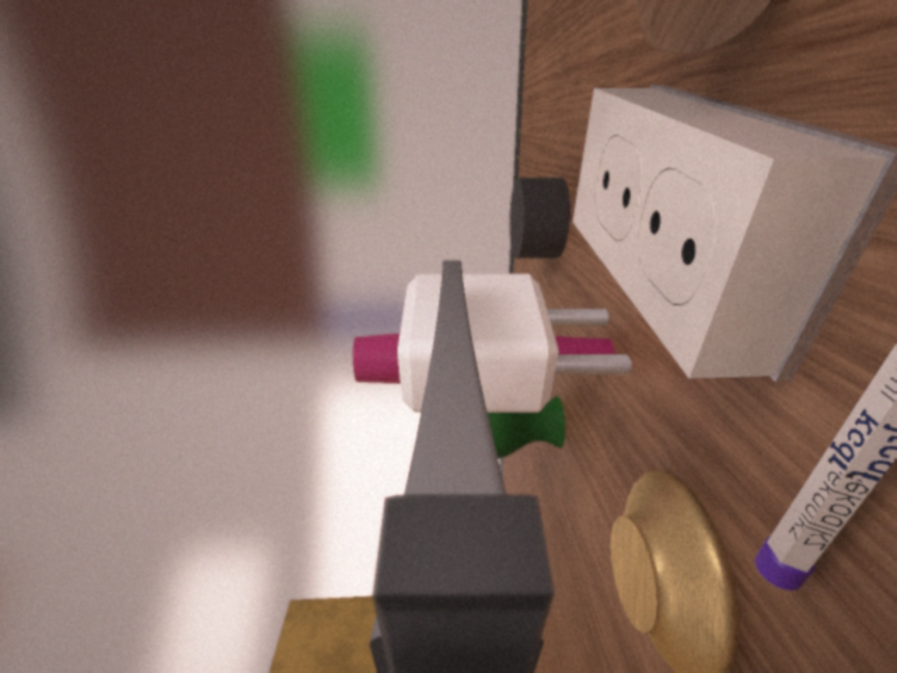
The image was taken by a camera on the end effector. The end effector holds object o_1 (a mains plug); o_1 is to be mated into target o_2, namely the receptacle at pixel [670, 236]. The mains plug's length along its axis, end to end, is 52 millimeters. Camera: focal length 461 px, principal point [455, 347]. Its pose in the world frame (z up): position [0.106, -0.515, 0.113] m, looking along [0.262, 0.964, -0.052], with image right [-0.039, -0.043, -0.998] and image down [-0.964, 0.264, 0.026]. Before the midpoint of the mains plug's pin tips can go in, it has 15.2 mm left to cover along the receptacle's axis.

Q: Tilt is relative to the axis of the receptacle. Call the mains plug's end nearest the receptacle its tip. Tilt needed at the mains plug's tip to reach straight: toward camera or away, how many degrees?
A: Away, 3°
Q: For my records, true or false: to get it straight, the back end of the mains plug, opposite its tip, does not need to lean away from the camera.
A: True
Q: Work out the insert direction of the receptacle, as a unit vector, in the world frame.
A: [0.00, 0.00, -1.00]
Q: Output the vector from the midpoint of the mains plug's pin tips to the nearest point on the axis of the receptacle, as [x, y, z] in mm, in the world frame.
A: [25.1, -4.7, 0.0]
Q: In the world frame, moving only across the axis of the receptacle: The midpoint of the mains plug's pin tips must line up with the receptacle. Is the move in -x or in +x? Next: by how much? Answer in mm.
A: 25.1 mm +x
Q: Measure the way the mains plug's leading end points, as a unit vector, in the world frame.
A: [-0.04, -0.04, -1.00]
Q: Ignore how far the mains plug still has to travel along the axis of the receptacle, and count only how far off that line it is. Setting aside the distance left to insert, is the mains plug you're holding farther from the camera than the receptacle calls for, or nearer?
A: Nearer
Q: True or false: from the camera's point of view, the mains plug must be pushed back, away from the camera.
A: True
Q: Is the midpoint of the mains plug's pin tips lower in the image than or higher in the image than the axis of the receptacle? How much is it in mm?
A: 25.0 mm lower
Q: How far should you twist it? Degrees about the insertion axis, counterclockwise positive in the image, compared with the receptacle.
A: +3
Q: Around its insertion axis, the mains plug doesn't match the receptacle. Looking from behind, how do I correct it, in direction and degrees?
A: Counter-clockwise by 3°
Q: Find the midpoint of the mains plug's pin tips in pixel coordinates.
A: [617, 339]
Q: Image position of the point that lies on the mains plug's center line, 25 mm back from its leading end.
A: [514, 339]
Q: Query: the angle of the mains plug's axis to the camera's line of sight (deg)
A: 70
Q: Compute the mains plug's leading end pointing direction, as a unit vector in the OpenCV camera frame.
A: [1.00, 0.00, 0.00]
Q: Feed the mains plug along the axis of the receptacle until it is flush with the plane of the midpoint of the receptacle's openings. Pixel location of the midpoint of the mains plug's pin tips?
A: [677, 337]
